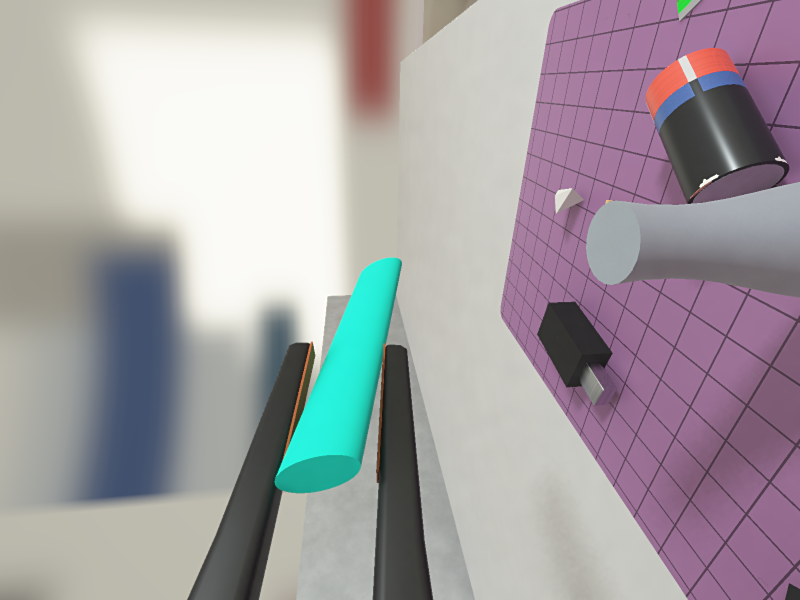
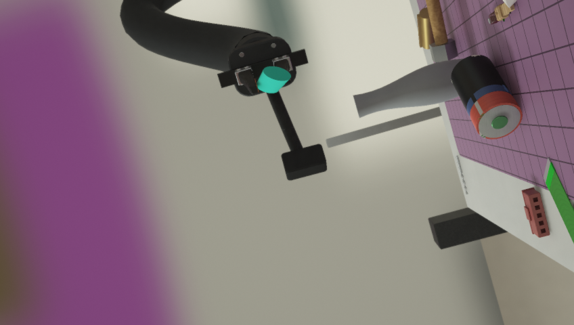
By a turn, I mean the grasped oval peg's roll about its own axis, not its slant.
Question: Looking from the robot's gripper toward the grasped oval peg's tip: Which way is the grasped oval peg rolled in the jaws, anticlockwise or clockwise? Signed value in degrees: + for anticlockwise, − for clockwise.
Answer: +30
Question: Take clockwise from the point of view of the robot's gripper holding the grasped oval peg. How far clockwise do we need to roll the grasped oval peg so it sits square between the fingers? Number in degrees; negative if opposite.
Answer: +30
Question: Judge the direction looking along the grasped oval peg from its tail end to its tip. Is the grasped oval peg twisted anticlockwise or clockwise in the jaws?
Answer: anticlockwise
